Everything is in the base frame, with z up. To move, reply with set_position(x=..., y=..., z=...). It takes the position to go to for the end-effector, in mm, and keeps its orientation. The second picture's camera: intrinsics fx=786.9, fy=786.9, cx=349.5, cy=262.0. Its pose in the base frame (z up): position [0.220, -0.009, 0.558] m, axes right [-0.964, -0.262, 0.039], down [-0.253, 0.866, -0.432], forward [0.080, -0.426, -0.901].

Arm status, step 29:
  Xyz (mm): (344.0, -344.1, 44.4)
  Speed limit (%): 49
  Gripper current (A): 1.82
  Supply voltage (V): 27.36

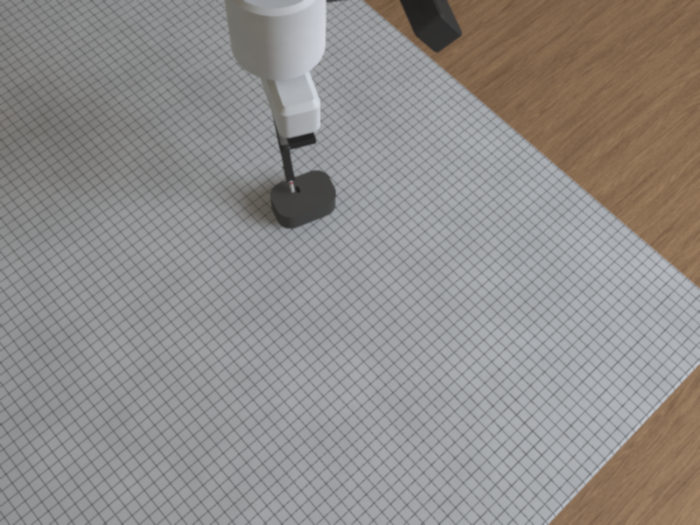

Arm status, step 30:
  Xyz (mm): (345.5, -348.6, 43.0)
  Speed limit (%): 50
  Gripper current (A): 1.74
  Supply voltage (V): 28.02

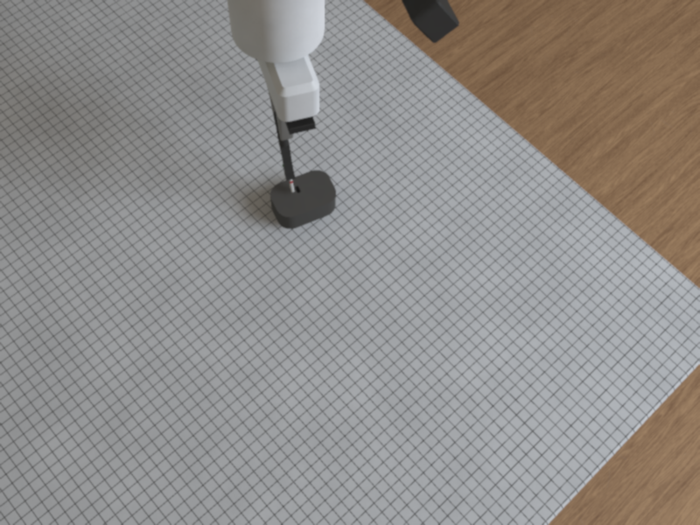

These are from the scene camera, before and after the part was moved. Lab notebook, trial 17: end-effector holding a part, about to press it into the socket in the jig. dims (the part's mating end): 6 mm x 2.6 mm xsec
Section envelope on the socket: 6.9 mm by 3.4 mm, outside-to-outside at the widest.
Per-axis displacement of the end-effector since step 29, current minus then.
(1.5, -4.5, -1.4)
